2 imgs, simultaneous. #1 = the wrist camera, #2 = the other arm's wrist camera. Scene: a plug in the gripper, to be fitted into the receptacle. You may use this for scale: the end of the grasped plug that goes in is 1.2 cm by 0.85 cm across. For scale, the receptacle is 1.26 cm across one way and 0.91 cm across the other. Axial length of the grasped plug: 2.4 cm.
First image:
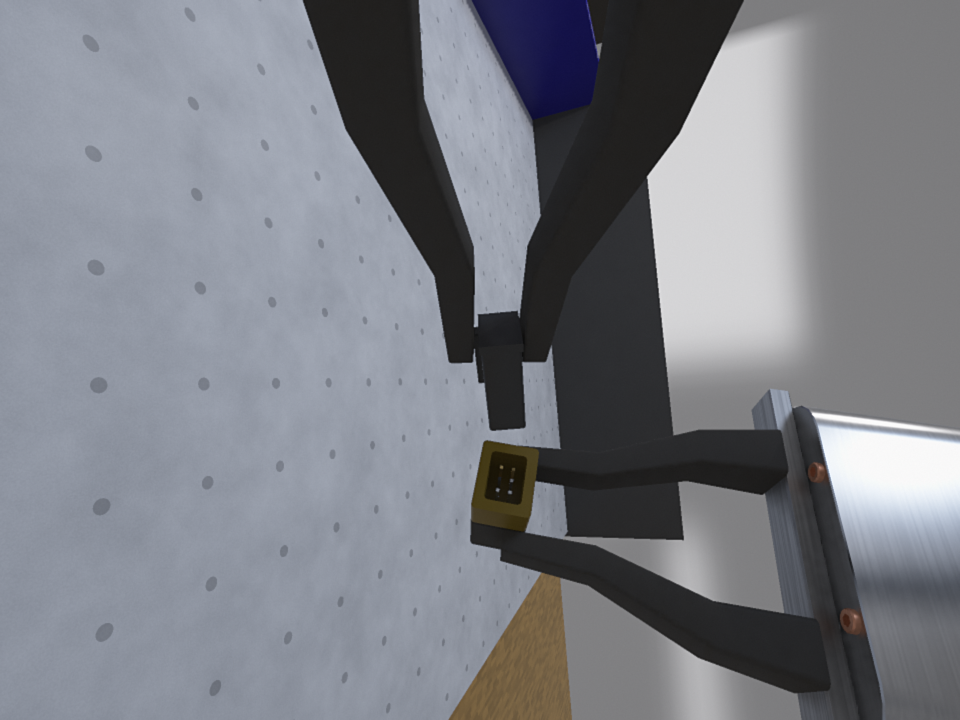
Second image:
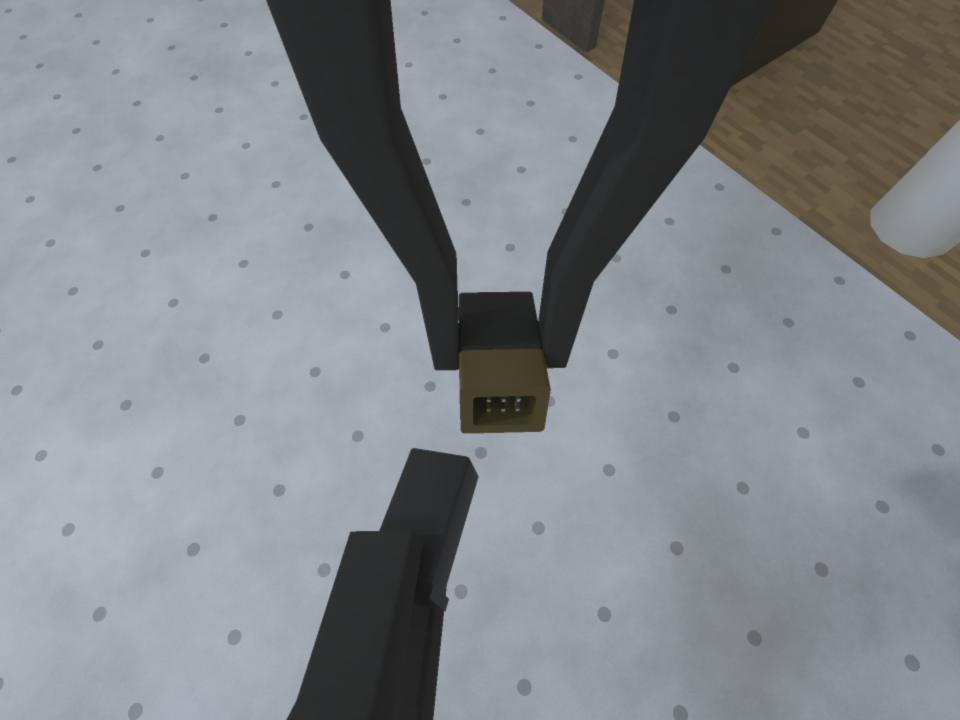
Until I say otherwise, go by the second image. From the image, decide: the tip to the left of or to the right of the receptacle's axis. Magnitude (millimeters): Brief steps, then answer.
Tip at [445, 461], receptacle at [503, 411]
Gap along the axis ≈ 10.1 mm
Pushed straight in, it lands at [446, 420]
Its miss has a component of 57.9 px to the left
Scale that way ≈ 4.91 px/mm
Offset = 57.9 / 4.91 = 11.8 mm
Final answer: left, 11.8 mm
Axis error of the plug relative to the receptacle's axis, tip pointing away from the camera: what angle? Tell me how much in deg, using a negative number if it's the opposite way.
-10
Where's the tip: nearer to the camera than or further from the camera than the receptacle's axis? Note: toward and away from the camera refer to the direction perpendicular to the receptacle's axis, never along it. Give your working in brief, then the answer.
The second image: tip at [445, 461], receptacle at [503, 411]
The first image: tip at [506, 413], receptacle at [506, 477]
Let g be the gap along the axis, d the offset away from the second image's camera, and s the offset to the right in the second image
s ≈ -11.8 mm
In the second image it looks 8.6 mm out along the axis: 0.77 g + 0.63 d + 0.05 s = 8.6
In the first image it looks -2.6 mm across the axis (right is positive): -1.0 d + 0.04 s = -2.6
Solving: g = 10.2 mm, d = 2.1 mm
Final answer: further
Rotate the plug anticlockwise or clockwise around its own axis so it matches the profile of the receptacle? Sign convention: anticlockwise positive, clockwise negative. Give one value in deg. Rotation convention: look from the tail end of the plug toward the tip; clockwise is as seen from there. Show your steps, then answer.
Across its tip, its midline runs from [417, 457] to [475, 466]
Matched to the receptacle, that would run from [415, 454] to [475, 469]
So it's rolled about 12° anticlockwise
Final answer: -12
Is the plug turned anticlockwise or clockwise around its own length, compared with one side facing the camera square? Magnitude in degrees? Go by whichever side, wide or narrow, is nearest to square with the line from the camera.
anticlockwise, 24°
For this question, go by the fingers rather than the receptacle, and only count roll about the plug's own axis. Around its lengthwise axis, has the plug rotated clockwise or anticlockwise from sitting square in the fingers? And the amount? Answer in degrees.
clockwise, 1°
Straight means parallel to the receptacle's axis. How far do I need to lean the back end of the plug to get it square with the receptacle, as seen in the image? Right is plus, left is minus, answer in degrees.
18°
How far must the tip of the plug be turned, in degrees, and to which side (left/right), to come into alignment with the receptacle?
18 degrees, left
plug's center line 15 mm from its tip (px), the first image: [502, 362]
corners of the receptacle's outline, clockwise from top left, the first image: [492, 450], [527, 456], [521, 505], [483, 498]
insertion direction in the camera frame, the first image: [-0.02, 0.58, 0.81]
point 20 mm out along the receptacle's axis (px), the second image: [512, 500]
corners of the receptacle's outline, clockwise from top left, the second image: [472, 397], [536, 395], [533, 424], [472, 425]
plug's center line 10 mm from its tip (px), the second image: [428, 512]
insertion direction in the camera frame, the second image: [-0.04, -0.70, 0.71]
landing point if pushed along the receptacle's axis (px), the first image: [503, 432]
